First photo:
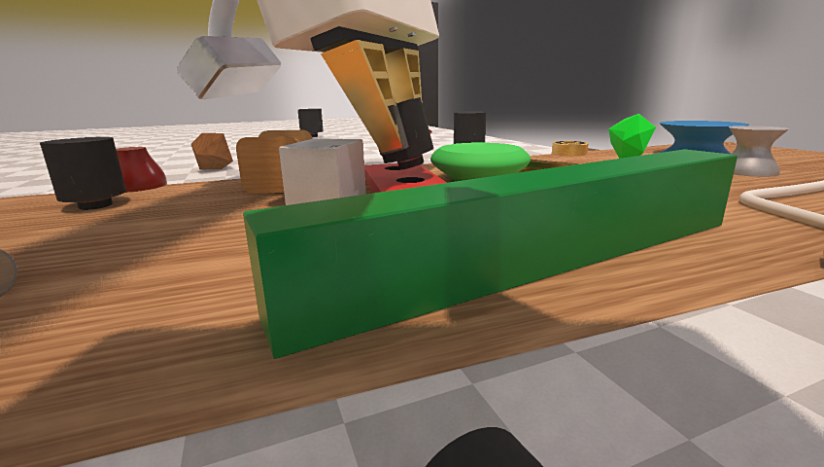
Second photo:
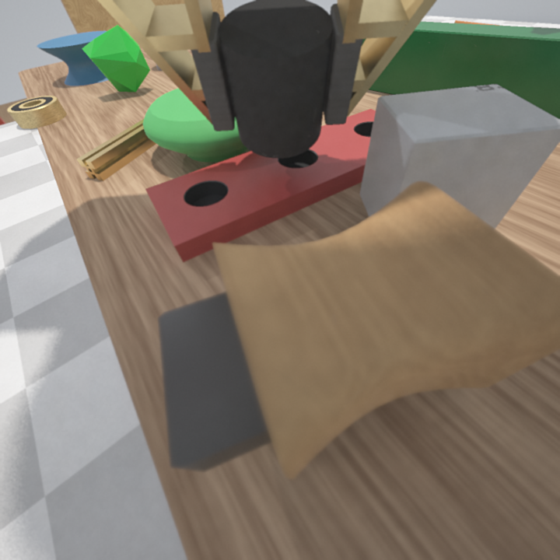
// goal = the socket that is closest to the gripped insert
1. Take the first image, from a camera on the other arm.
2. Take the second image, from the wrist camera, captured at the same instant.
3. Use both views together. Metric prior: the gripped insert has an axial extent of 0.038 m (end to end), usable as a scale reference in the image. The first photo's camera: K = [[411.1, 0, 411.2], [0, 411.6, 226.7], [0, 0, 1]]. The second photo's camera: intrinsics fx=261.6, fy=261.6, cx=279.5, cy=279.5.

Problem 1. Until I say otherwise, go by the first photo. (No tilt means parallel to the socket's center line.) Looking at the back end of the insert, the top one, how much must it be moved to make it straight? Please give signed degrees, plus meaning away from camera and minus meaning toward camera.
-3°

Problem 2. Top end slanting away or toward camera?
away

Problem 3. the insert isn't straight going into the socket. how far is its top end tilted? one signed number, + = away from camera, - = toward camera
+3°

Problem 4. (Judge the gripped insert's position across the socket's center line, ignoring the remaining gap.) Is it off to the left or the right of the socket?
right

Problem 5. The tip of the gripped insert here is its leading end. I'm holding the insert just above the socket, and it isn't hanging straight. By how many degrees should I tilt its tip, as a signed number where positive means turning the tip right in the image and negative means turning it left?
-15°

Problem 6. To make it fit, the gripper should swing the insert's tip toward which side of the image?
Left

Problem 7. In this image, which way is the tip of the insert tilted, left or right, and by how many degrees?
Right, 15 degrees

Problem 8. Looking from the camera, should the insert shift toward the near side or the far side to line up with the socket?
Near side
